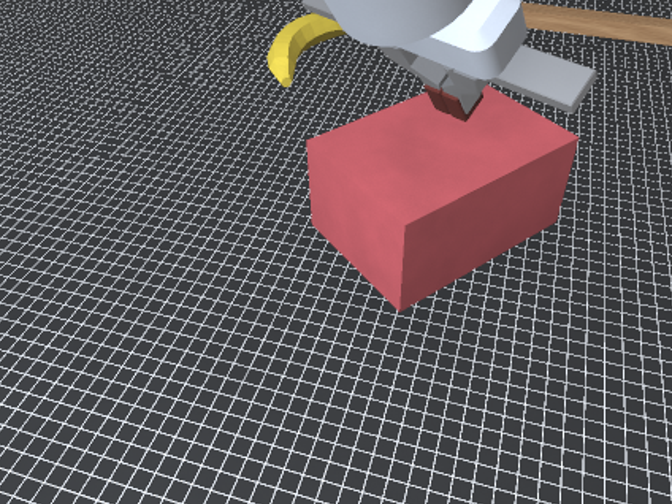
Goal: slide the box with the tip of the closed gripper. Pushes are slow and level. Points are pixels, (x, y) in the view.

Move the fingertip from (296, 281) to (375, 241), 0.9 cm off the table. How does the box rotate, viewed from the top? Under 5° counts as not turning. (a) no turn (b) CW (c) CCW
a
